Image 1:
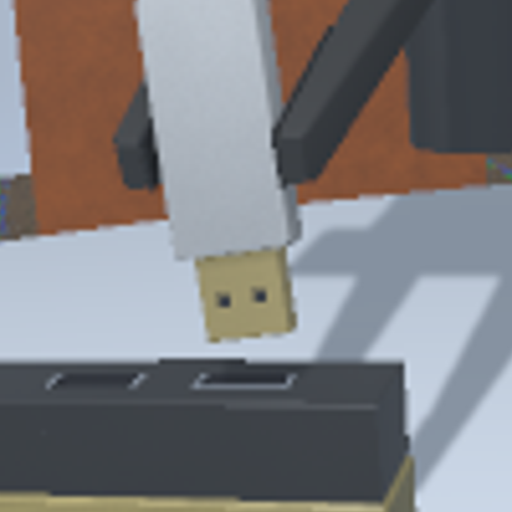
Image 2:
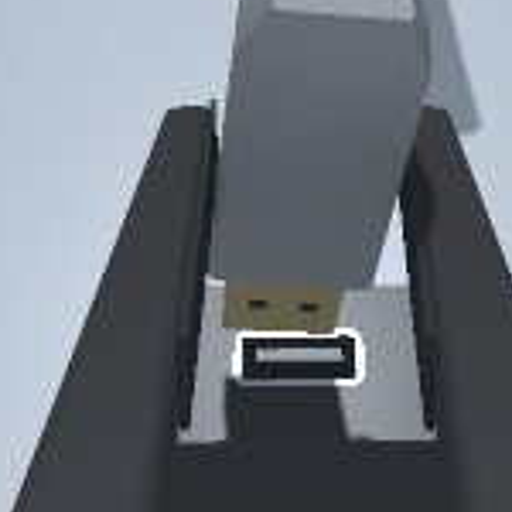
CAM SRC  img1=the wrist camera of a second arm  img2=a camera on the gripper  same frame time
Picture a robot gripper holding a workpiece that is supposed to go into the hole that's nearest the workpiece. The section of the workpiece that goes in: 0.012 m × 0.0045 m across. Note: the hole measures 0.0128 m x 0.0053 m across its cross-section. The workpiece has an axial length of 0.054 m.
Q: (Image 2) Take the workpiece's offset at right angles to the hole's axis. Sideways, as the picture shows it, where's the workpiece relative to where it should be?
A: Too far left

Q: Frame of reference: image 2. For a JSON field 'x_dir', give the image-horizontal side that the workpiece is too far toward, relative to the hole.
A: left

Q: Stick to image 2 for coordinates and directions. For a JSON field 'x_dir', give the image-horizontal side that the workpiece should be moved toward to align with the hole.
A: right

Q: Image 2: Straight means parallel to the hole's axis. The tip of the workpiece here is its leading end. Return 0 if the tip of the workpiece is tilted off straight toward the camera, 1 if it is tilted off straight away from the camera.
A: 1

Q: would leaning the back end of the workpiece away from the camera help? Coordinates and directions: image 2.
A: yes

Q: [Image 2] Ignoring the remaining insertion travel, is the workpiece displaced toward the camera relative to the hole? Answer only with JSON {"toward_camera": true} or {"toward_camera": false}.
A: {"toward_camera": false}

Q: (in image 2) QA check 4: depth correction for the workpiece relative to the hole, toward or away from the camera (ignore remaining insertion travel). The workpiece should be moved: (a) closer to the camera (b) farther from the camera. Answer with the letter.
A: a

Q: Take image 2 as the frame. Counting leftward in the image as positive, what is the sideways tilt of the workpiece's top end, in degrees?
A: -6°

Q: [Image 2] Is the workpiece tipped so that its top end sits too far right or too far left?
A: right
